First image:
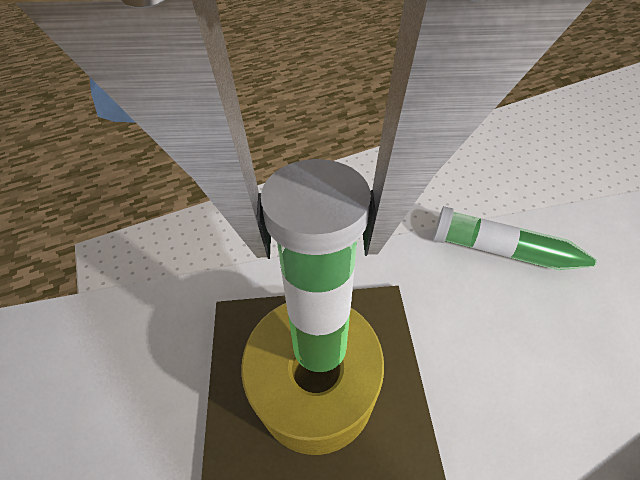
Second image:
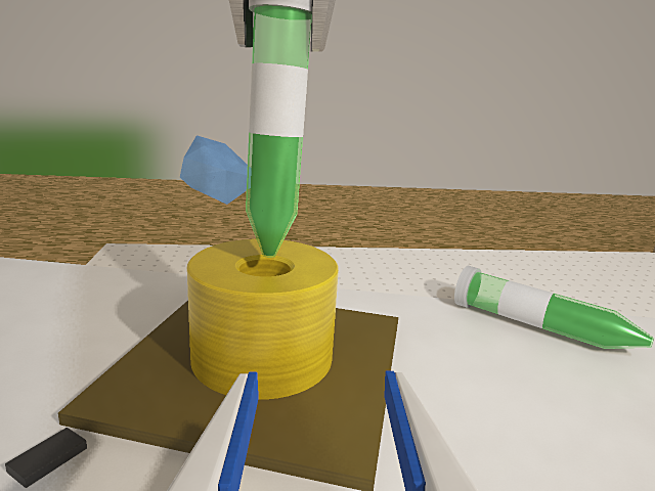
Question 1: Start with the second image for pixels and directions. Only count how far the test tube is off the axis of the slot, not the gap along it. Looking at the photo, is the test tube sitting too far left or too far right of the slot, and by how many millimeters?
Too far right, 1.9 mm

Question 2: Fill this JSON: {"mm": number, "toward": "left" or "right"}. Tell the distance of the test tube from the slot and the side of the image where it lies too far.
{"mm": 1.9, "toward": "right"}

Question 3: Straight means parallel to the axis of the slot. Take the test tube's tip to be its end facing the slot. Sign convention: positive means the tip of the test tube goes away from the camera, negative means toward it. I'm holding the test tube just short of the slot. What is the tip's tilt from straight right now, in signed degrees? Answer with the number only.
-3

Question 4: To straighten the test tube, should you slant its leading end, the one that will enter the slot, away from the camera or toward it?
away

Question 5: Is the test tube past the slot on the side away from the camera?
No

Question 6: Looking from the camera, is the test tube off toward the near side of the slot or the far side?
Near side

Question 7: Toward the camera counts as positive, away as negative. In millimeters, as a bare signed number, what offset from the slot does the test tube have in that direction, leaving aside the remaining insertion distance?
1.8

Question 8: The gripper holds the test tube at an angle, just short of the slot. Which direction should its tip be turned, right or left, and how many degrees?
Right, 2 degrees

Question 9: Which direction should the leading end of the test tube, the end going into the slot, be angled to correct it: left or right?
right

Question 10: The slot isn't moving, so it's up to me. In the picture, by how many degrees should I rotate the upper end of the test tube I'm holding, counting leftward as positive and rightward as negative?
2°
